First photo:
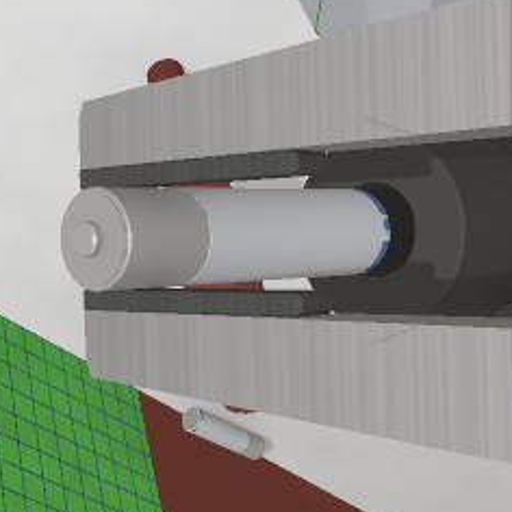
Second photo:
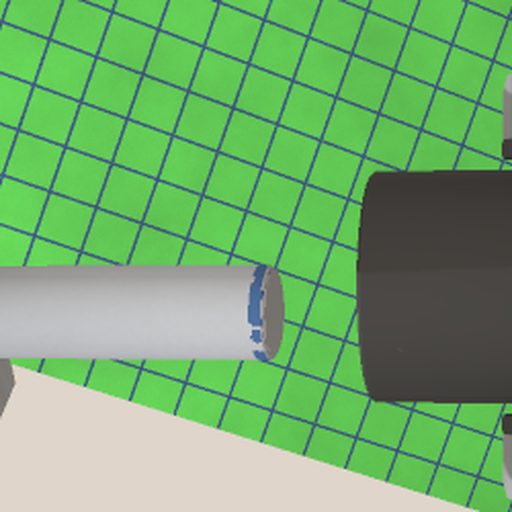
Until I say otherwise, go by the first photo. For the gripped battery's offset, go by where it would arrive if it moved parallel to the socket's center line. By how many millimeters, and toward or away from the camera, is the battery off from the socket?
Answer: 4.6 mm toward the camera.

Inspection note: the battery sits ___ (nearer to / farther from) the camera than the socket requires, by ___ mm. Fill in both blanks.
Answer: Nearer to, 4.6 mm

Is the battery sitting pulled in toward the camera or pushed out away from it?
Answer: Pulled in toward the camera, 4.6 mm.
